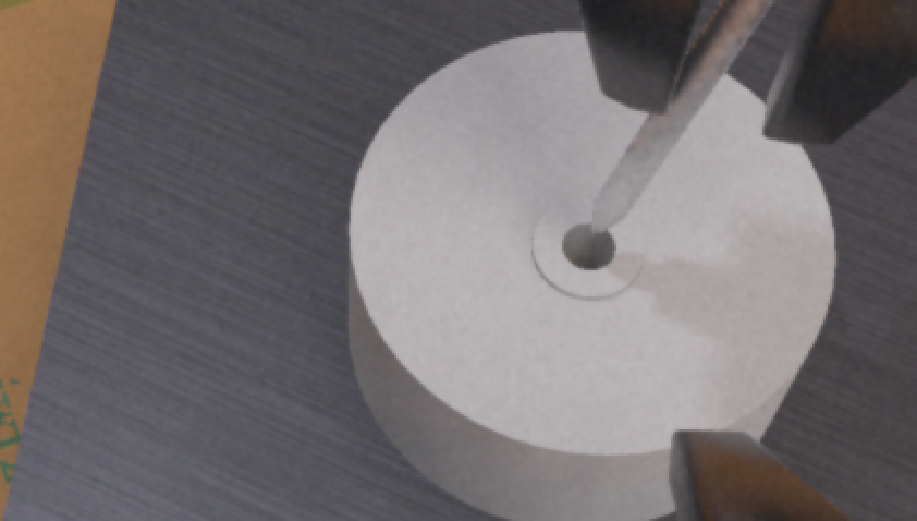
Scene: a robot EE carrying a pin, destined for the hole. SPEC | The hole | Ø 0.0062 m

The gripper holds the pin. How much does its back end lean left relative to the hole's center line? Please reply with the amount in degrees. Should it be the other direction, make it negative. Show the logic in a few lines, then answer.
Tip at (593, 234)
30 mm back along its center line: (695, 79)
If it were straight, that would be at (637, 67)
The difference has a component of 59.5 px right
At about 10.63 px/mm, that's 59.5 / 10.63 = 5.6 mm
Its back end leans asin(5.6 / 30) = 11° that way, so its tip points left
Answer: -11

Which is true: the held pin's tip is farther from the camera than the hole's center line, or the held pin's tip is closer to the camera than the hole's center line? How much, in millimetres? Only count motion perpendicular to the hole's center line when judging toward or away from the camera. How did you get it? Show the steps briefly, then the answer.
Tip at (593, 234), hole at (589, 246)
Gap along the axis ≈ 4.8 mm
Pushed straight in, it lands at (587, 256)
Its miss has a component of 9.7 px closer to the camera
Scale that way ≈ 7.67 px/mm
Offset = 9.7 / 7.67 = 1.3 mm
Answer: 1.3 mm closer

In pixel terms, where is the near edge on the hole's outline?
(582, 269)

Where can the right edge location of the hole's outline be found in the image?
(615, 253)

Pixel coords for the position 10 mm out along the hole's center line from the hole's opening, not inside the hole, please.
(601, 198)

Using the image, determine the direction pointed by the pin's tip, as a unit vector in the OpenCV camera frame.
[-0.23, 0.34, 0.91]

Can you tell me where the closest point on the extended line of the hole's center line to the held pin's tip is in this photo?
(594, 224)
